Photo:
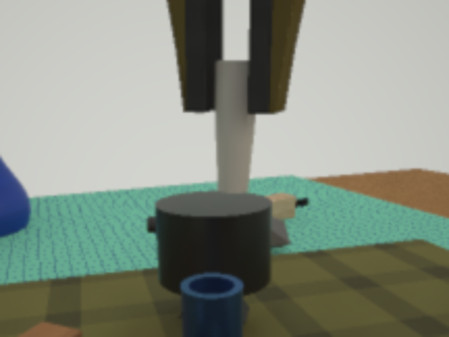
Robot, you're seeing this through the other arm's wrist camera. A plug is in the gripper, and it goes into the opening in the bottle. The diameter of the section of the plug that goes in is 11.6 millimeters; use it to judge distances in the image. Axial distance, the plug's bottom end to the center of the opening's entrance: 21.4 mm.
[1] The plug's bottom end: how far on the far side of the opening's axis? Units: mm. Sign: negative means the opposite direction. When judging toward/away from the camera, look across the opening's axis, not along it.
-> +22.7

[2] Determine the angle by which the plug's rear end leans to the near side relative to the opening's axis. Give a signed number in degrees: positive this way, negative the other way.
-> +1
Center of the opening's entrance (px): (211, 285)
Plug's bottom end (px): (232, 190)
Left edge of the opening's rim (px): (188, 285)
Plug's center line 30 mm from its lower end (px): (236, 87)
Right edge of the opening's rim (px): (234, 285)
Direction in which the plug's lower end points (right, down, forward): [-0.01, 0.96, 0.27]
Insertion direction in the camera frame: [0.03, 0.97, 0.26]
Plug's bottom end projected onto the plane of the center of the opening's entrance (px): (233, 256)
